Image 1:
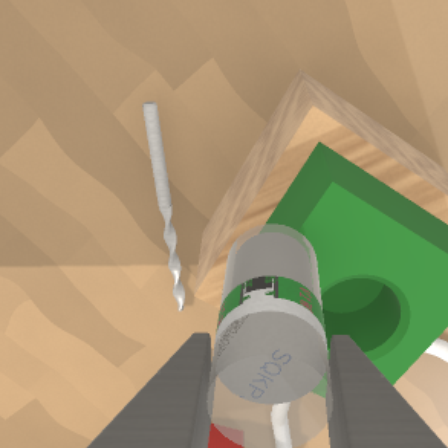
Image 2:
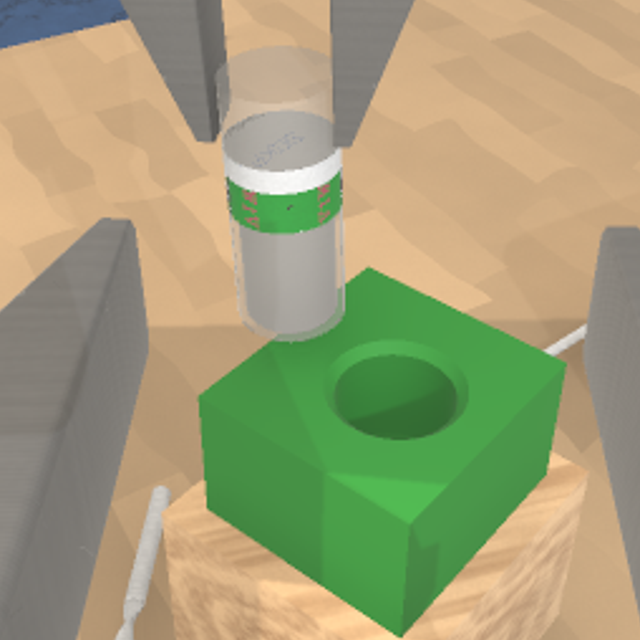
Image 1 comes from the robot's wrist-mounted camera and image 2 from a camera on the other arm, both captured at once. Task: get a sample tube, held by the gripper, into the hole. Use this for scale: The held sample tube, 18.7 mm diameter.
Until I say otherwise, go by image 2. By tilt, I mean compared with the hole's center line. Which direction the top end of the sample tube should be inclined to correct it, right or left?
It should be inclined to the right.
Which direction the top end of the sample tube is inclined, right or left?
It is inclined to the left.
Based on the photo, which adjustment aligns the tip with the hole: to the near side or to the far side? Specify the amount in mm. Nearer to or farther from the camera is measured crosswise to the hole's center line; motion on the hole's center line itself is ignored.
17.4 mm to the near side
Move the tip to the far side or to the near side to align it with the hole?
near side
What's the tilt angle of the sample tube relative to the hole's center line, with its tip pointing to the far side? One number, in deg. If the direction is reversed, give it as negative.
0
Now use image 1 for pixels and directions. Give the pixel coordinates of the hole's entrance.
(357, 321)
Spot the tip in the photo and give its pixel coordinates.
(271, 264)
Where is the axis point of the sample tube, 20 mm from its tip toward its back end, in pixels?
(271, 314)
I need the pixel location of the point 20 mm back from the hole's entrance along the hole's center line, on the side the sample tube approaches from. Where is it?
(372, 374)
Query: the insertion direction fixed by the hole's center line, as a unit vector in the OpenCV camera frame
[-0.01, -0.59, 0.81]
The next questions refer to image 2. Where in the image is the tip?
(292, 310)
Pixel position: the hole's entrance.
(396, 387)
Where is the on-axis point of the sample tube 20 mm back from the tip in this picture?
(286, 216)
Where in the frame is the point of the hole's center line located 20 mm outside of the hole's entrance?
(402, 291)
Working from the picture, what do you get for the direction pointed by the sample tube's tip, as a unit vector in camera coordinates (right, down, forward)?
[0.03, 0.79, 0.61]
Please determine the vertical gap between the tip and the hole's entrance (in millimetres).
1.5
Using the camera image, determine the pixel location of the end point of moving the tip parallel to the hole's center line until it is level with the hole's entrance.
(292, 317)
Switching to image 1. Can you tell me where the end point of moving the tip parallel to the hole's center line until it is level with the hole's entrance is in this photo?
(271, 260)
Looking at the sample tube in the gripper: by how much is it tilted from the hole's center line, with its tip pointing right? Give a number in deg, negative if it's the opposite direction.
+2
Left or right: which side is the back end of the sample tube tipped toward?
Left
